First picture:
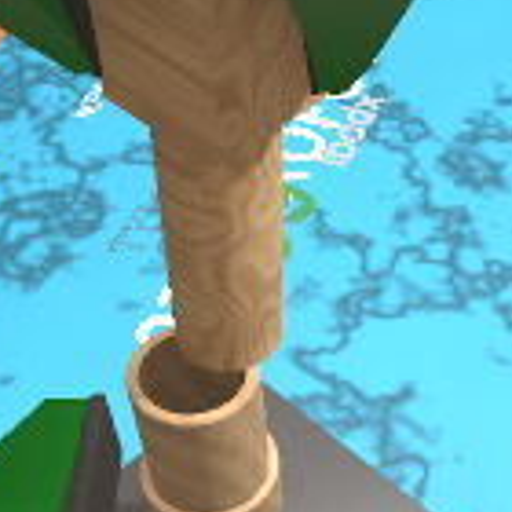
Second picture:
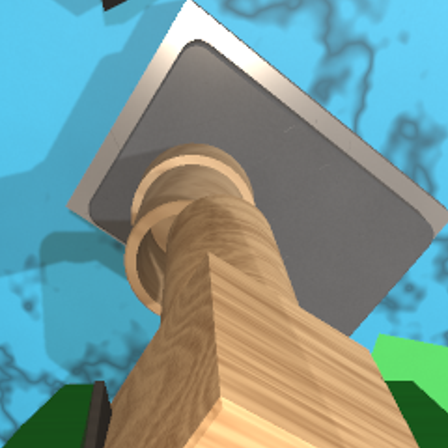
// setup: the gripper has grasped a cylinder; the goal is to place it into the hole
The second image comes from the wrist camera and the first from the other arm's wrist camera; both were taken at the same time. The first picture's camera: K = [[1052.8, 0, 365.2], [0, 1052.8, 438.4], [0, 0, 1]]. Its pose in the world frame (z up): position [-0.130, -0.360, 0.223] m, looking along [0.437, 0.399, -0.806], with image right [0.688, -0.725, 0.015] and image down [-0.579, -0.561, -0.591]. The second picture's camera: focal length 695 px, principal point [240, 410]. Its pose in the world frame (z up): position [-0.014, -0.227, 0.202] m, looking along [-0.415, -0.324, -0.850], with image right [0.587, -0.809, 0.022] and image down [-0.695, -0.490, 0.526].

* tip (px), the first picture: [229, 330]
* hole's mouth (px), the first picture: [192, 371]
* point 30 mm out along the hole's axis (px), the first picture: [171, 256]
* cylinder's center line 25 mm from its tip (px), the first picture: [223, 229]
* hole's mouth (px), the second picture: [188, 265]
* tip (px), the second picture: [220, 249]
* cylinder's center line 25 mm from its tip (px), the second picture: [227, 299]
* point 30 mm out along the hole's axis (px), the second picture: [180, 330]
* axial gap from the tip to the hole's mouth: 6.6 mm
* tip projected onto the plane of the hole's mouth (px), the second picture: [220, 238]
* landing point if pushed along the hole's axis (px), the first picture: [232, 353]
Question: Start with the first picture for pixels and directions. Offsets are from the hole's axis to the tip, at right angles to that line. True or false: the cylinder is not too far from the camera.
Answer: False
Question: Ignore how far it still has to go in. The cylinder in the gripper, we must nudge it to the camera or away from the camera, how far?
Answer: To the camera, 3.1 mm.
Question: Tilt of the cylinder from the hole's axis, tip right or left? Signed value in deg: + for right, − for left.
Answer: -2.8
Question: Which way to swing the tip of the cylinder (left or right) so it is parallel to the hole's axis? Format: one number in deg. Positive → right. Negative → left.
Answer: 2.8
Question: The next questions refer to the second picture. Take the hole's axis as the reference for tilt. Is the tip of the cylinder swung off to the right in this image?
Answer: No.
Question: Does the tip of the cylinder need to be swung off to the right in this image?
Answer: Yes.
